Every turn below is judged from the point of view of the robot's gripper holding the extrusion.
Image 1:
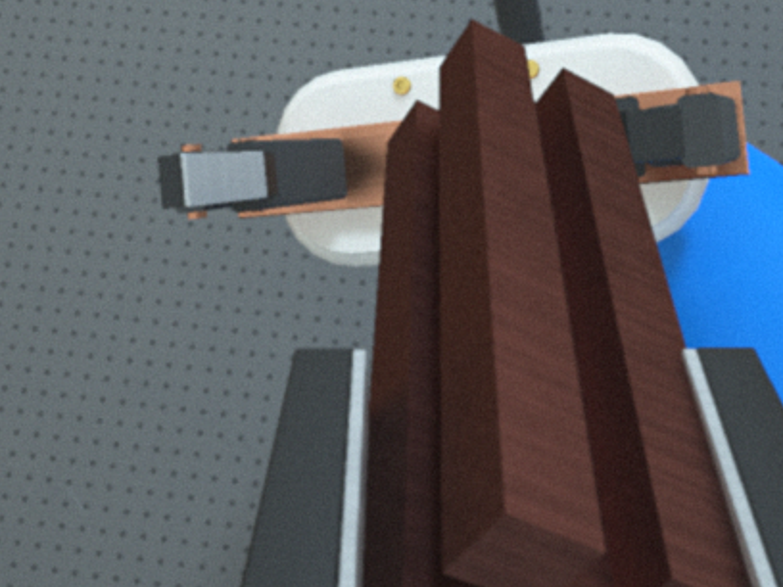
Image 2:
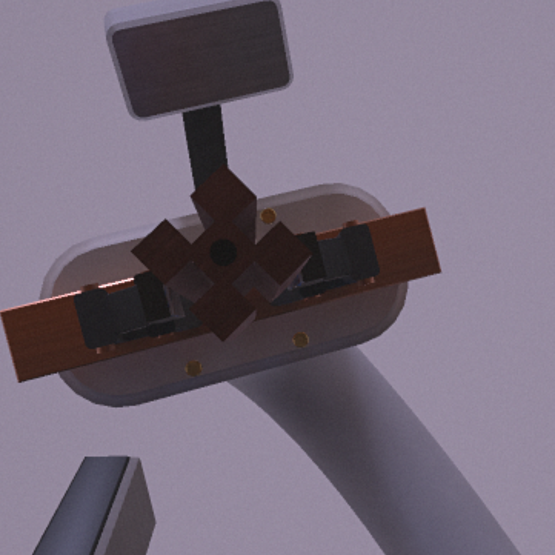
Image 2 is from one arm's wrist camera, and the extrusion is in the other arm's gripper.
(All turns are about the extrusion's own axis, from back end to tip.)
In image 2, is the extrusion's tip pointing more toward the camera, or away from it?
toward

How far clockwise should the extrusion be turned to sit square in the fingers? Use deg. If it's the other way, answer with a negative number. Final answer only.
-30

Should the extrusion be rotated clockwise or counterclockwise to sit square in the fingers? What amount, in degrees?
30 deg counterclockwise
